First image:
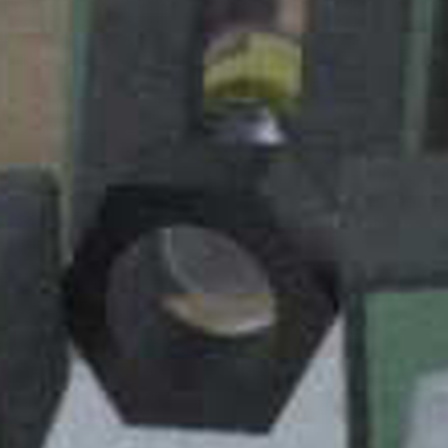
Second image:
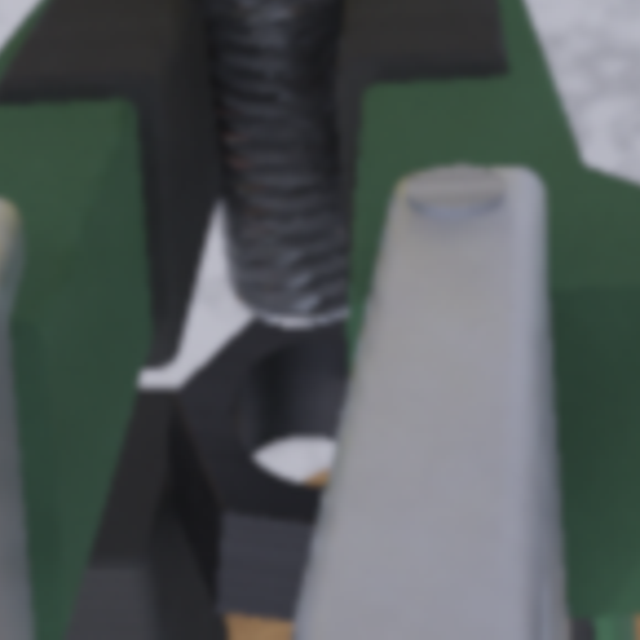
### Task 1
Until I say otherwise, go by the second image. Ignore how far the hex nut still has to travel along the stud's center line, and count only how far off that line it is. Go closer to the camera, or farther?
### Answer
Farther.
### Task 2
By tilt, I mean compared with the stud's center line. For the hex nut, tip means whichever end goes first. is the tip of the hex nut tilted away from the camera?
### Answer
no
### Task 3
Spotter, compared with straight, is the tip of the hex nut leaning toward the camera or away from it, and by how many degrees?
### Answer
Toward the camera, 6°
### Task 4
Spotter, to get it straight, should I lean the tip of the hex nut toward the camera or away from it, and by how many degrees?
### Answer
Away from the camera, 6°
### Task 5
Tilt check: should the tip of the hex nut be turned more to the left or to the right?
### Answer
left
